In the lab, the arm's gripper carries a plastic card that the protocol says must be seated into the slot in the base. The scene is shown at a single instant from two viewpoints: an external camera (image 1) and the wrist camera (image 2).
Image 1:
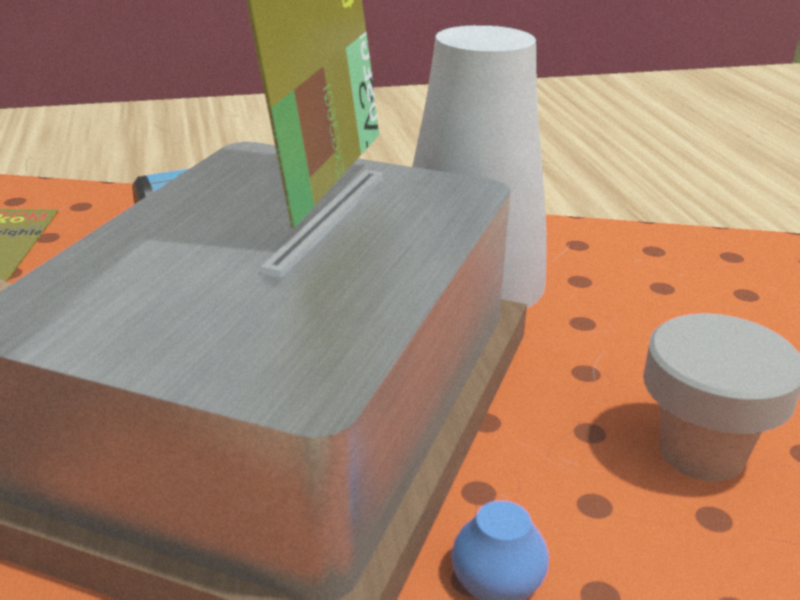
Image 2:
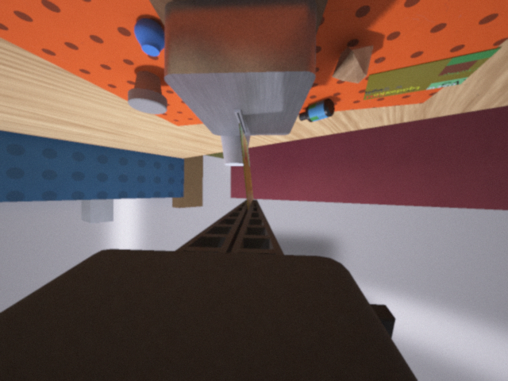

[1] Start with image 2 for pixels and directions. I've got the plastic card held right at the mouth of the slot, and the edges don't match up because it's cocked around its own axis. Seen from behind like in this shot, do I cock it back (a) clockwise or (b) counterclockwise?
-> a
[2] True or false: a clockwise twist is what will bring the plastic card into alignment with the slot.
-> True
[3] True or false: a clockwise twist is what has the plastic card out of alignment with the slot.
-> False
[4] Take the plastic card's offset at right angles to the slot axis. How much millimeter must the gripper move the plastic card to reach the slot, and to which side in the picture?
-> 1.9 mm to the left
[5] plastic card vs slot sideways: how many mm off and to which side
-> 1.9 mm, right
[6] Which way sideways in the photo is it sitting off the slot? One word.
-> right
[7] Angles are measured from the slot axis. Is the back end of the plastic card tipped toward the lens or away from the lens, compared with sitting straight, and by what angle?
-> Toward the lens, 3.9°
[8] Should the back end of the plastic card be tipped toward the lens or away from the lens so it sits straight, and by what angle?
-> Away from the lens, 3.9°
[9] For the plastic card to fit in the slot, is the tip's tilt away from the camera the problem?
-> Yes
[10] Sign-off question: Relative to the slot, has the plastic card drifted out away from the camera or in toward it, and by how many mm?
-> Out away from the camera, 8.8 mm
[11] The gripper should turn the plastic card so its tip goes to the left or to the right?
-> So the tip goes to the right.
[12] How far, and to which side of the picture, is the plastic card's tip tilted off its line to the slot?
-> 6.4° to the left
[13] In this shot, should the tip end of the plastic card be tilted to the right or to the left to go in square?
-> It should be tilted to the right.
